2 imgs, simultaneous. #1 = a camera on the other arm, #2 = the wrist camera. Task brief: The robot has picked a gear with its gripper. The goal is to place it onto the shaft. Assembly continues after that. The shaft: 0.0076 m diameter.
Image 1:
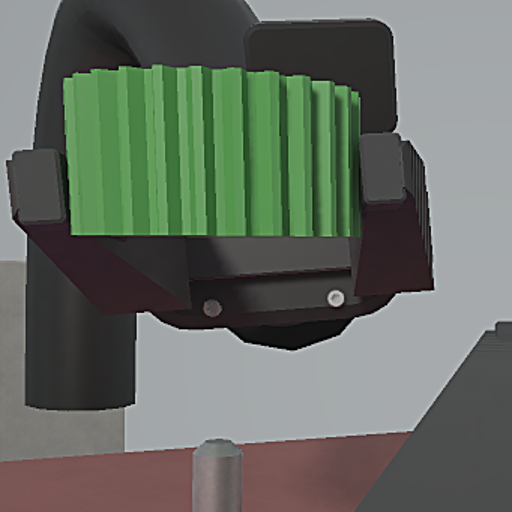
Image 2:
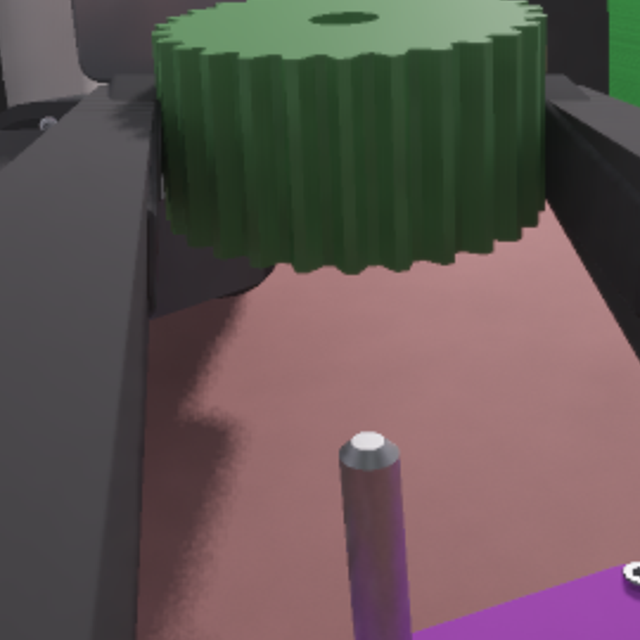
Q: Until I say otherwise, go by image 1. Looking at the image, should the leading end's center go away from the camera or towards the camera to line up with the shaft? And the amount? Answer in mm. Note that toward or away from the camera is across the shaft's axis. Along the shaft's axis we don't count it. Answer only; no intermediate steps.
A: Towards, 2 mm
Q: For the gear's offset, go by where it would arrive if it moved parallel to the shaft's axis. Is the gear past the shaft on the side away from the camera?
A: Yes
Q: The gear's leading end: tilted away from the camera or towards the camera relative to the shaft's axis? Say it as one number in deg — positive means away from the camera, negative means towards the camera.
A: 1
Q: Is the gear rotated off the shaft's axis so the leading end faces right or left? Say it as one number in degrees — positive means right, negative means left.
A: 2
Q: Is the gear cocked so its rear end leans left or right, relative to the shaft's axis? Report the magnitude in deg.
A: Left, 2°
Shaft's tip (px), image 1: (218, 441)
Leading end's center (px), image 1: (222, 236)
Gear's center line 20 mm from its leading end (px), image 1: (218, 104)
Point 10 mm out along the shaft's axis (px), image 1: (218, 378)
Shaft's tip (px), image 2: (367, 440)
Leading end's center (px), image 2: (350, 203)
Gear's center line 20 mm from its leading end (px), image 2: (344, 34)
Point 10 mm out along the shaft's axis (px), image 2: (362, 368)
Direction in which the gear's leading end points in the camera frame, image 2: [0.07, 0.96, 0.25]
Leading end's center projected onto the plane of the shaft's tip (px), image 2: (369, 447)
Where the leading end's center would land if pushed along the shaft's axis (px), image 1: (219, 439)
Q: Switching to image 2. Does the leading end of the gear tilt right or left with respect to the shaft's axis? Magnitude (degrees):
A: Left, 2°
